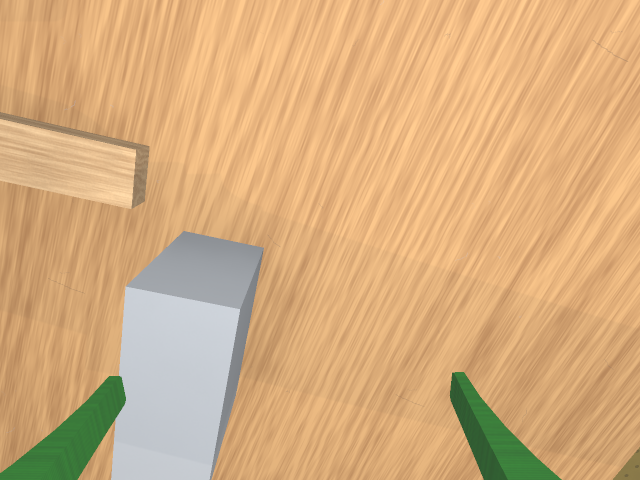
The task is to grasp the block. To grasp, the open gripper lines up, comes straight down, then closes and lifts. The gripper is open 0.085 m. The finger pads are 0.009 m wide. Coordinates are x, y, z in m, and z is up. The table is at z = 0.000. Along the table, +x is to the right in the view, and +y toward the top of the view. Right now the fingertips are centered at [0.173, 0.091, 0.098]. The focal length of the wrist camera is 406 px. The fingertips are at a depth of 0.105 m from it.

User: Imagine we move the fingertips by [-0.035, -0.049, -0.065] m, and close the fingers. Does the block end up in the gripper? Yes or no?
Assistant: Yes

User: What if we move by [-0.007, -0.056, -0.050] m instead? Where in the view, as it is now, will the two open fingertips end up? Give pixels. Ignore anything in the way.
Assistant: [181, 418] and [383, 416]

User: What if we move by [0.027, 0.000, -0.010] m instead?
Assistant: [234, 364] and [535, 361]

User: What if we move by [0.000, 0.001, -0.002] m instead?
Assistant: [126, 382] and [449, 378]

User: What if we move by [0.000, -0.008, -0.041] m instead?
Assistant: [179, 331] and [414, 328]
